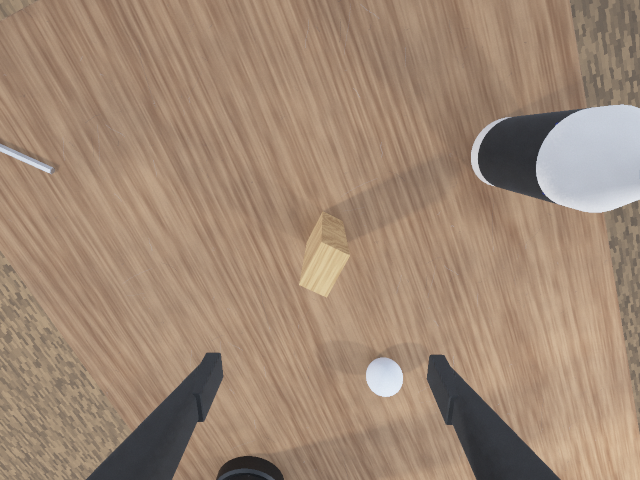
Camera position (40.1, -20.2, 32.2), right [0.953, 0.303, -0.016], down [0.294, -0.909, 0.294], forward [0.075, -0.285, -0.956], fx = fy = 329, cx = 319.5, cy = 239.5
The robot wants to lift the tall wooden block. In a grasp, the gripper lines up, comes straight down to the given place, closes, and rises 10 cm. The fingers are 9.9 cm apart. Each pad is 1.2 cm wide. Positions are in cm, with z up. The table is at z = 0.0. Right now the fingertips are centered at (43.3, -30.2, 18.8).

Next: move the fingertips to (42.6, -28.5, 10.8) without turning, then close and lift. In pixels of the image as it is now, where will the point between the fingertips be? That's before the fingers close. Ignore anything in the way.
(322, 267)

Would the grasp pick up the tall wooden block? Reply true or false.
false

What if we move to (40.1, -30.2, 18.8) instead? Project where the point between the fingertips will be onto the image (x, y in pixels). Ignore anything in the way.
(260, 348)

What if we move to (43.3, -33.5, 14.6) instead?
(309, 362)
